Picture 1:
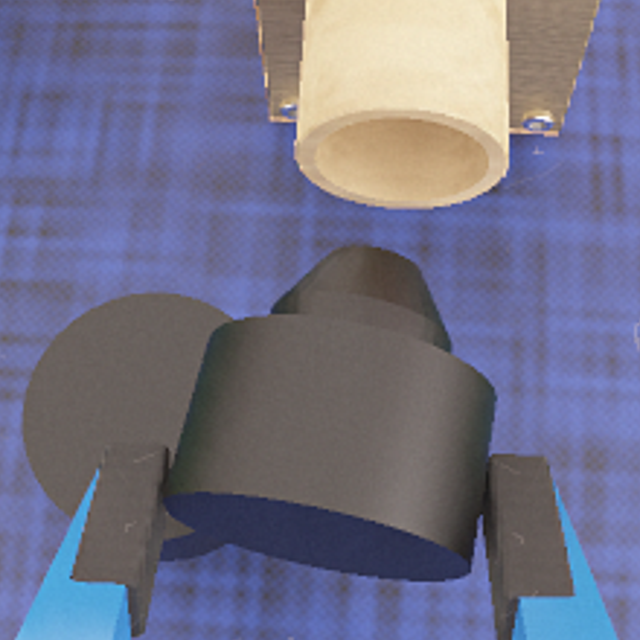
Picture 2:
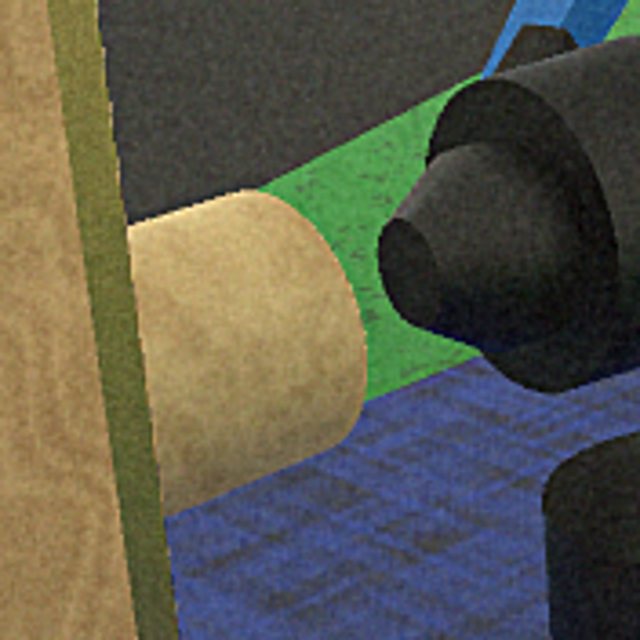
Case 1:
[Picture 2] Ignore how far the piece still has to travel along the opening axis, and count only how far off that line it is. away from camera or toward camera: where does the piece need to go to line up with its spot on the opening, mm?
away from camera, 3.8 mm
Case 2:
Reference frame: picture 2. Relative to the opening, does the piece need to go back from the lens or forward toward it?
Back from the lens, 3.8 mm.
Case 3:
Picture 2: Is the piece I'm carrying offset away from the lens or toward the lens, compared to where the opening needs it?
It's offset toward the lens.
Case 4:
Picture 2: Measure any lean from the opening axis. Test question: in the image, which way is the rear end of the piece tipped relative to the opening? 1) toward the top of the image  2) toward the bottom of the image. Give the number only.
2
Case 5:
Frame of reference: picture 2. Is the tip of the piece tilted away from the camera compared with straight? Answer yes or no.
yes
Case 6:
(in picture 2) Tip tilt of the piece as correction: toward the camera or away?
As correction, the tip should be tilted 8.2° toward the camera.
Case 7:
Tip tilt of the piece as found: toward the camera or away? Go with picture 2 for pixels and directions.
As found, the tip is tilted 8.2° away from the camera.
